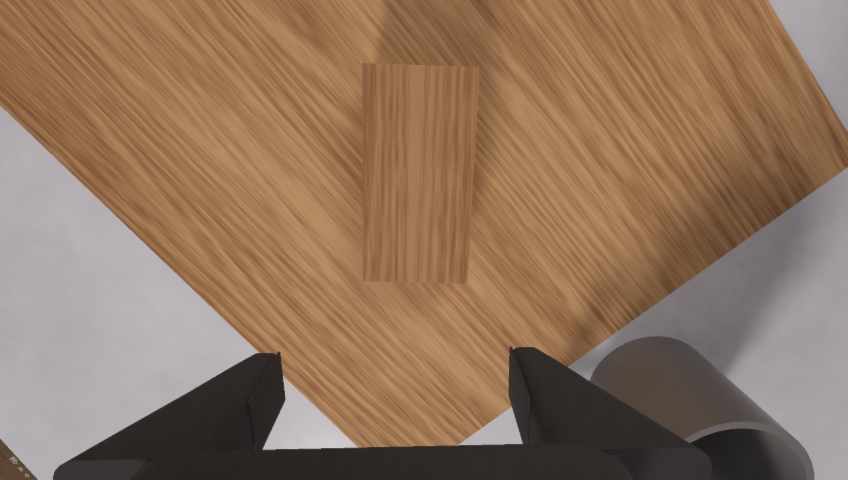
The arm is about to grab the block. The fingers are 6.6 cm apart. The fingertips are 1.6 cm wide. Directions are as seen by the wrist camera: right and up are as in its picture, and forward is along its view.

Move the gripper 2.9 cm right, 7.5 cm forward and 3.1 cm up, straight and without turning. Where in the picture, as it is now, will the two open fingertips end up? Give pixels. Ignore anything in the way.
(397, 260) and (544, 256)

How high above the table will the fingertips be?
6.1 cm

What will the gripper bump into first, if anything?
Nothing
